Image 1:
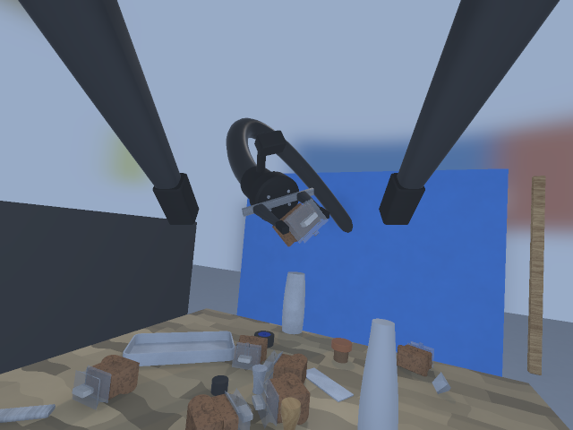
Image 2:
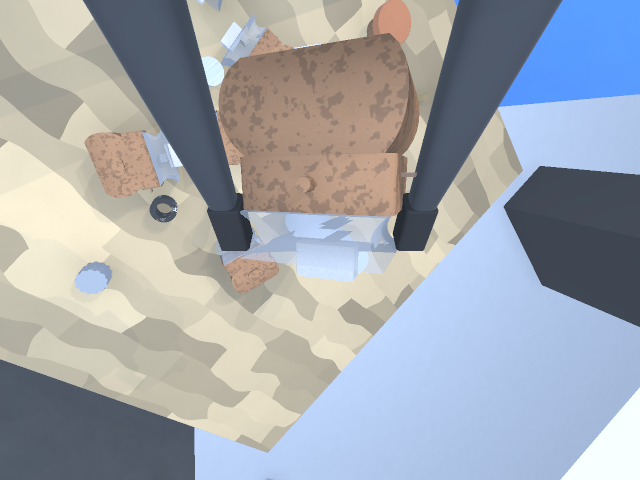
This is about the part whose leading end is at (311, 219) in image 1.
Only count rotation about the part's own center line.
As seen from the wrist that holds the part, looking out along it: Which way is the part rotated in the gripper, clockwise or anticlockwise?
Clockwise
